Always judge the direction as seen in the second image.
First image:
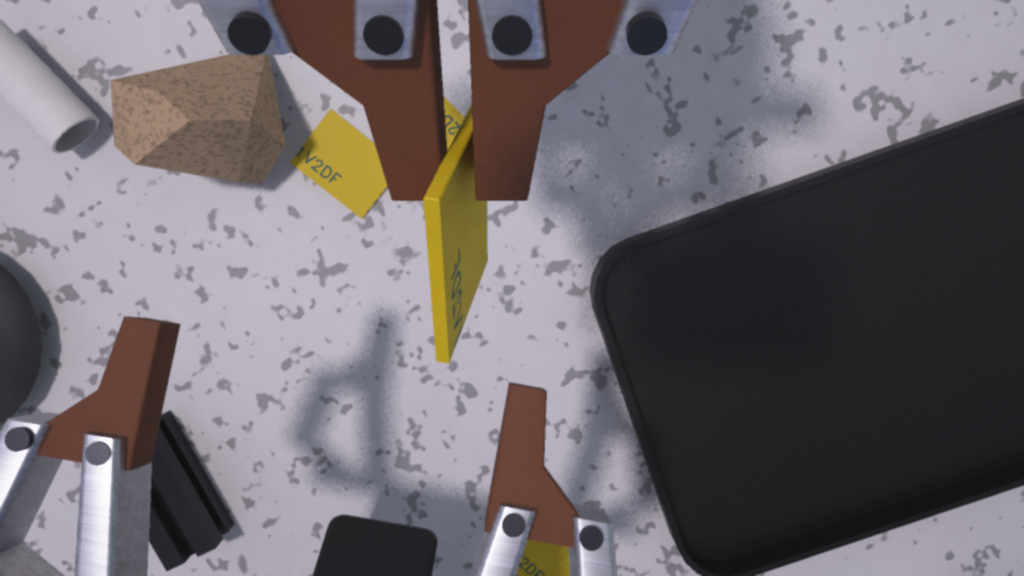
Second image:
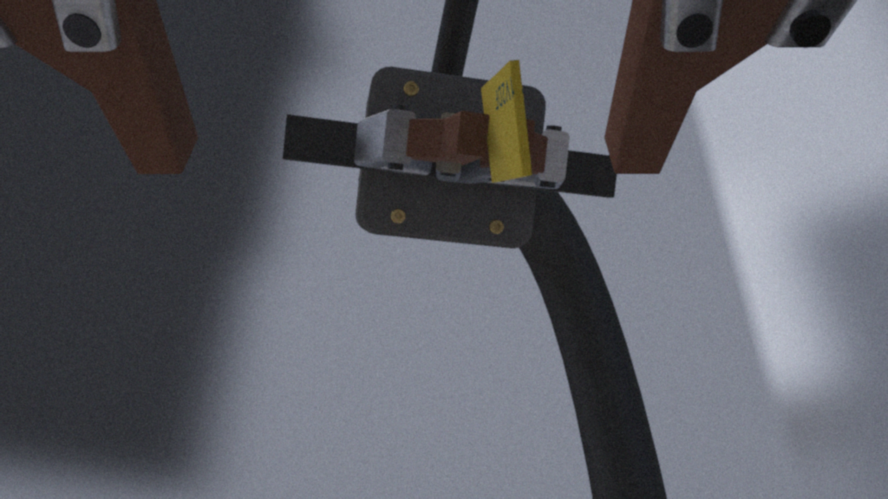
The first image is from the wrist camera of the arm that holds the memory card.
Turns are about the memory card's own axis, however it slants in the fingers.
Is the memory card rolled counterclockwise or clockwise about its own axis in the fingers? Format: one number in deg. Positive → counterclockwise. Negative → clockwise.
13

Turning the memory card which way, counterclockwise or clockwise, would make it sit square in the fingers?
clockwise
